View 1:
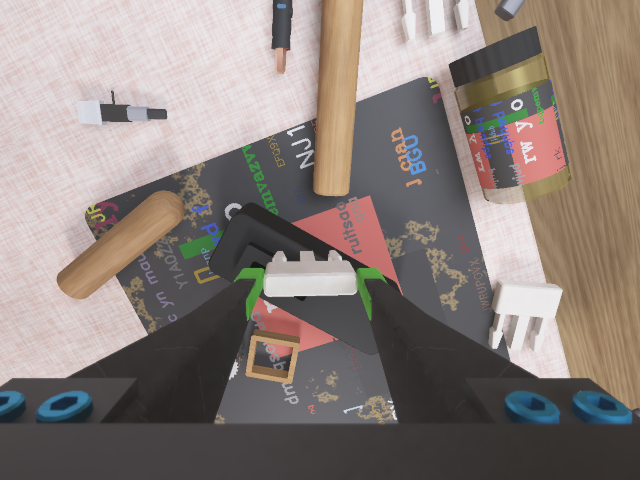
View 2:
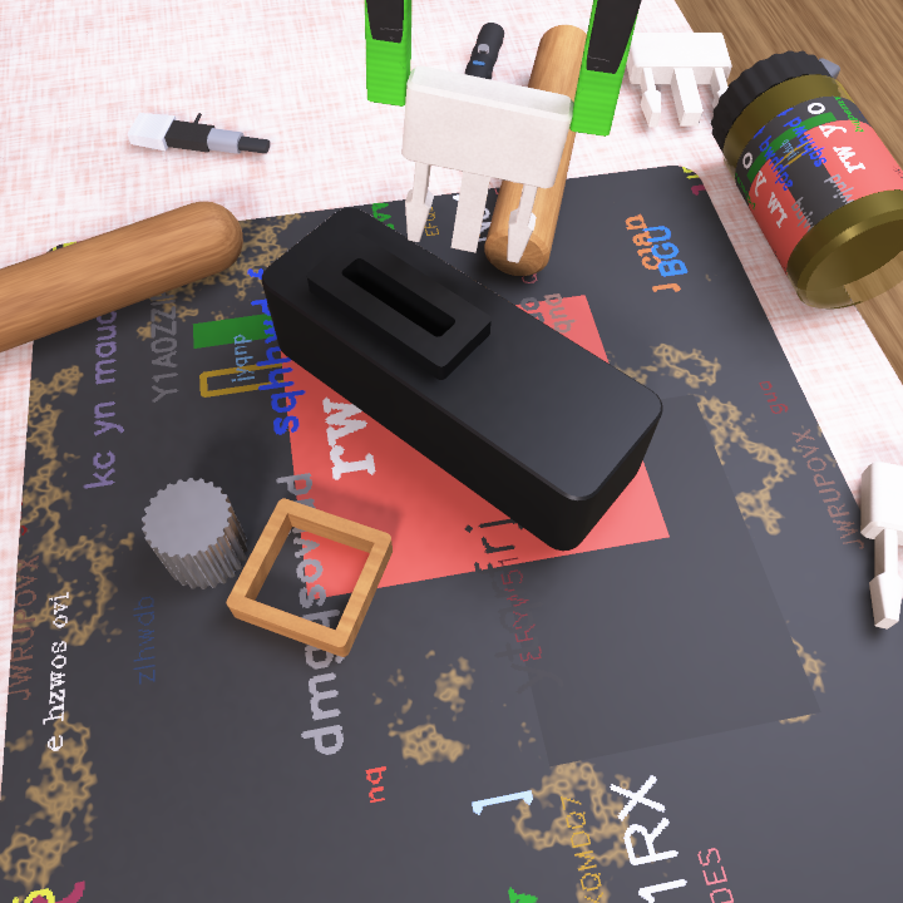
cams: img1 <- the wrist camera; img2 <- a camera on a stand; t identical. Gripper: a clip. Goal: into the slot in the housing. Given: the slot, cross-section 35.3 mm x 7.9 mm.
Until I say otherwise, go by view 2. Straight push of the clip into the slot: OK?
Not yet. Swing the clip's rear end 6° left and 4° to the near side, pivoting on its leading end. Twist it 30° clockwise, as seen from its rear end. Move the clip 0.0184 m left and 0.0133 m to the near side. Then guide it straight in.
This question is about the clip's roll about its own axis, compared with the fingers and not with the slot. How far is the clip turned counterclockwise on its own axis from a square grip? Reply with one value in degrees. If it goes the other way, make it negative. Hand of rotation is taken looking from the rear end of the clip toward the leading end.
0
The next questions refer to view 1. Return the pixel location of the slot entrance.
(278,281)
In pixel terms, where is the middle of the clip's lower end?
(306,256)
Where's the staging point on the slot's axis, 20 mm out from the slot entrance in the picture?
(273,297)
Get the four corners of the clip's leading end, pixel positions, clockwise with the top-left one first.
(276,251), (335,250), (335,262), (276,263)
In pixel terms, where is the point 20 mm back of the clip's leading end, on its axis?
(308,267)
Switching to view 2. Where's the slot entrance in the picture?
(397,296)
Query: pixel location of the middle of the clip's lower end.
(465,243)
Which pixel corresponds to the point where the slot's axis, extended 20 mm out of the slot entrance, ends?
(393,243)
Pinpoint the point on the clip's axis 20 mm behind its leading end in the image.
(475,183)
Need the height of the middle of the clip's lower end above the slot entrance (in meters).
0.0058
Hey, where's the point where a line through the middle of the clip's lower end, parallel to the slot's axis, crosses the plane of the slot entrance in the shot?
(464,258)
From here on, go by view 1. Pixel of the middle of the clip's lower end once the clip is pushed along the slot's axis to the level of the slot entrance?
(306,253)
